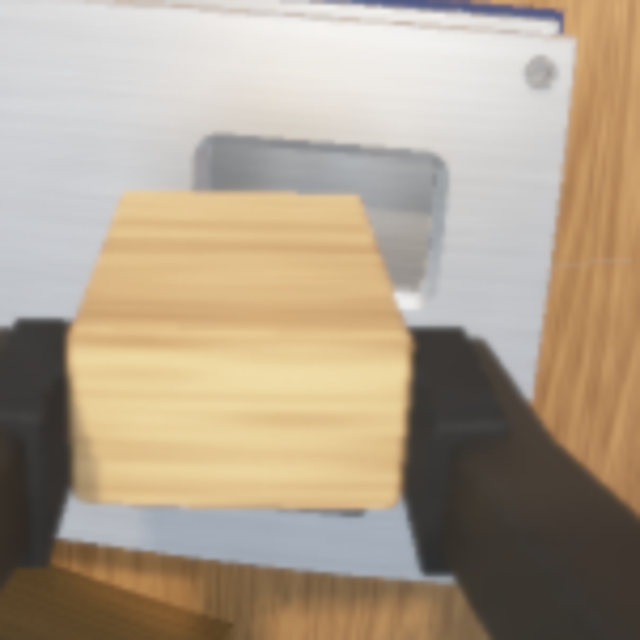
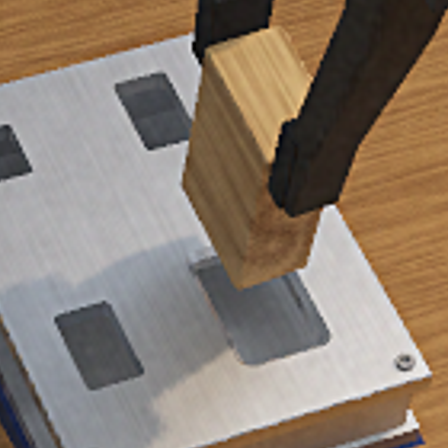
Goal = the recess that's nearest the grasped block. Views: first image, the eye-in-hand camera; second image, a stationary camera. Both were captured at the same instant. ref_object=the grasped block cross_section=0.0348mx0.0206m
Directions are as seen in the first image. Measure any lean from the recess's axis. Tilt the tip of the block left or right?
Right

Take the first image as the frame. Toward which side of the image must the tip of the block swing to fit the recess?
Right

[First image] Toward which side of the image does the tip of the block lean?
Left

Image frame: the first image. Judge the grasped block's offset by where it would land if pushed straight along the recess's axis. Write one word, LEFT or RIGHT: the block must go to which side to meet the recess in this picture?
RIGHT

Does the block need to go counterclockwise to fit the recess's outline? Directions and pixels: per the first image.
No

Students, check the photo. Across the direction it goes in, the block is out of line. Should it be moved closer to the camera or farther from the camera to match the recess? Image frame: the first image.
Closer
